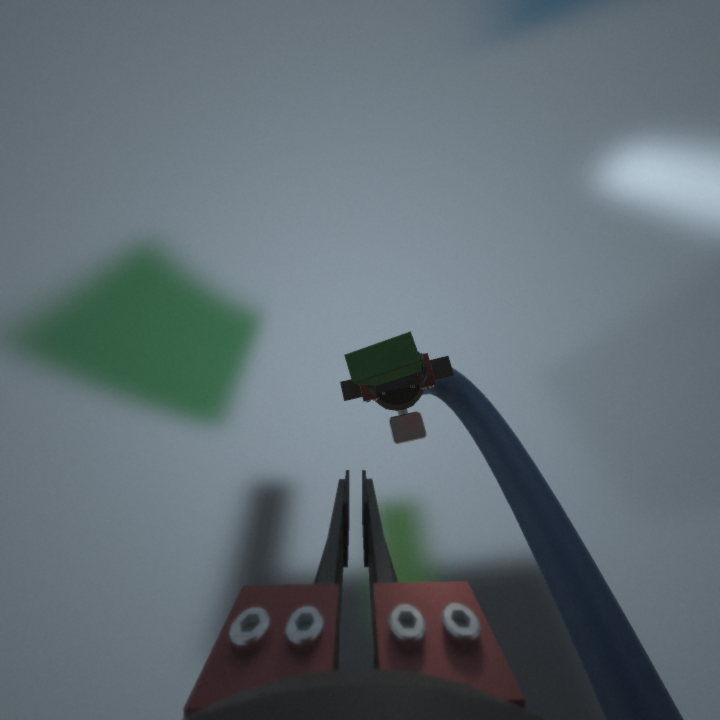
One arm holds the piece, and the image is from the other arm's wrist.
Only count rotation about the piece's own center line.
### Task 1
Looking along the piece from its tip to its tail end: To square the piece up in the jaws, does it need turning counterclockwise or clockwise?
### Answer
Clockwise

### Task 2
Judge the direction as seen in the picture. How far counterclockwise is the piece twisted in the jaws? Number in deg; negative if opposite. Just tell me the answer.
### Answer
4

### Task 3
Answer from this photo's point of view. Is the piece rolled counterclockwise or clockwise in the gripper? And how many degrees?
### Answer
Counterclockwise, 4 deg

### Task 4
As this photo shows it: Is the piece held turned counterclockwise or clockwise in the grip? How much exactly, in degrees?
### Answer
Counterclockwise, 4 deg
